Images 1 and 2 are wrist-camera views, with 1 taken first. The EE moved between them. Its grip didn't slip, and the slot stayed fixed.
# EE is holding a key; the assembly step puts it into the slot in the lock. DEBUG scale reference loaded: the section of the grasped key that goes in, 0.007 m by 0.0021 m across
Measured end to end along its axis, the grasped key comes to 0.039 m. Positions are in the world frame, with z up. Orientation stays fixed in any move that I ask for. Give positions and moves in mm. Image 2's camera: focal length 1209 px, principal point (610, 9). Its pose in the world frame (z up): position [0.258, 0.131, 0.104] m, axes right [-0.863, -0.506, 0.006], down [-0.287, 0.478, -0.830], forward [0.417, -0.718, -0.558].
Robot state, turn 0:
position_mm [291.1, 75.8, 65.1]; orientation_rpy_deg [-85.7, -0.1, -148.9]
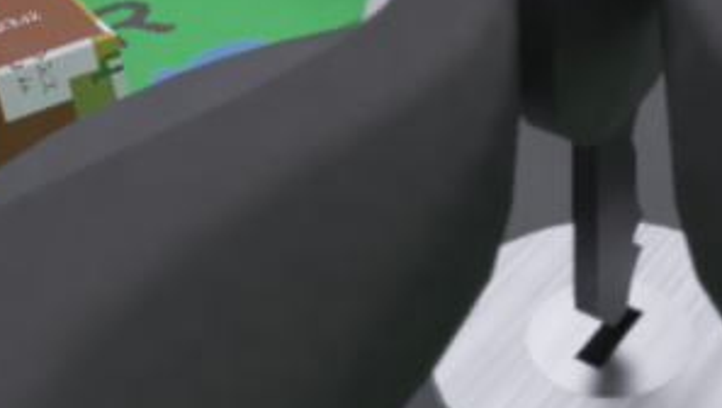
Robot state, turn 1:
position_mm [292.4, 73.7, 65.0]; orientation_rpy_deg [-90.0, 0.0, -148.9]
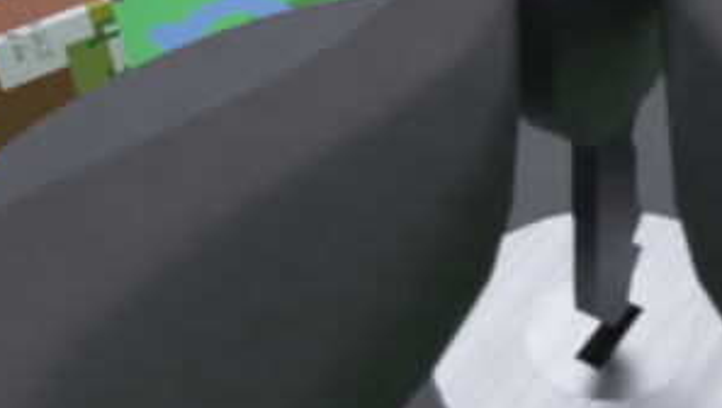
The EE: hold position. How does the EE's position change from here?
[0.0, 0.0, 0.0]

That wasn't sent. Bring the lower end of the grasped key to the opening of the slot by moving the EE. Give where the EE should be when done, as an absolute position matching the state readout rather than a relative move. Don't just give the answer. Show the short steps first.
Now at [292.4, 73.7, 65.0]
Move by [0.0, -0.1, -2.5]
x: 292.4 + 0.0 = 292.4
y: 73.7 - 0.1 = 73.6
z: 65.0 - 2.5 = 62.5
Answer: [292.4, 73.6, 62.5]
